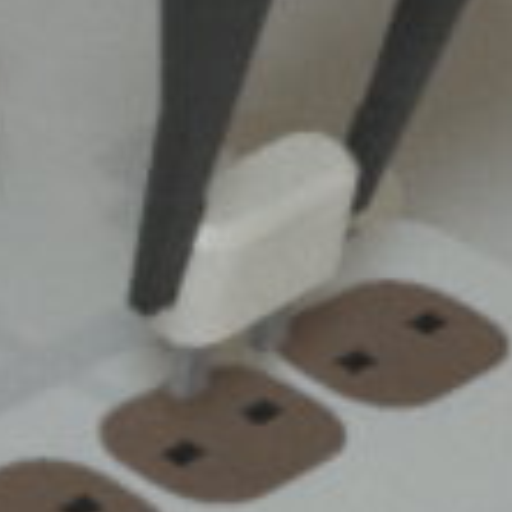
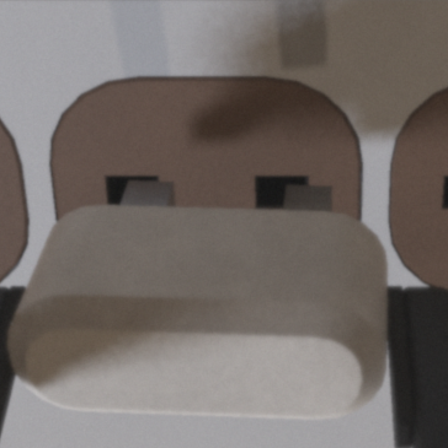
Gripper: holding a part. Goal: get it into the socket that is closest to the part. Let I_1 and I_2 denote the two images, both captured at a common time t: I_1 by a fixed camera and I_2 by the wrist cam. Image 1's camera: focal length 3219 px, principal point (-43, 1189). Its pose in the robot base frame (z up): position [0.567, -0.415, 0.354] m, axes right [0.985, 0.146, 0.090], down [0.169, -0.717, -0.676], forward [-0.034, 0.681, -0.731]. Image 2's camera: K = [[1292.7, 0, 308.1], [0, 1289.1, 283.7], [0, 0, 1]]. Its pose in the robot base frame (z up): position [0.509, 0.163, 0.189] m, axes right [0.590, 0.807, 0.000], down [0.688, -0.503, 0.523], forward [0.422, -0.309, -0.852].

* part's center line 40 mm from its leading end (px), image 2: (193, 370)
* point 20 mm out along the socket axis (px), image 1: (239, 338)

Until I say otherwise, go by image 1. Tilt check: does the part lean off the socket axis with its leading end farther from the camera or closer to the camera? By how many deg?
farther, 4 deg

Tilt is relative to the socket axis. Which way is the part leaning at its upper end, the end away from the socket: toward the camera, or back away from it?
Toward the camera
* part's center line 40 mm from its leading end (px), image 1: (260, 181)
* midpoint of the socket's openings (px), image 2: (207, 192)
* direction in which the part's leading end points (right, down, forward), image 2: [0.06, -0.56, 0.82]
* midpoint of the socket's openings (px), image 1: (223, 432)
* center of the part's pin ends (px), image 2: (230, 193)
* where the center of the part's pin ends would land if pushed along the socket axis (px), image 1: (218, 412)
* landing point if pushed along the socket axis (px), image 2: (234, 163)
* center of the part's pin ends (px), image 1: (226, 367)

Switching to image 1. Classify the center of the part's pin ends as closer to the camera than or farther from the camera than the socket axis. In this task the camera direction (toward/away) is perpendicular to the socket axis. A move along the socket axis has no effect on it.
farther

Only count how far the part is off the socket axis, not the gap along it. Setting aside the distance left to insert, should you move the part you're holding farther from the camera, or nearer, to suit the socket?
Nearer
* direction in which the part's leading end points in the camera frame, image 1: [-0.08, 0.62, 0.78]
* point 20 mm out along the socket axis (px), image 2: (197, 261)
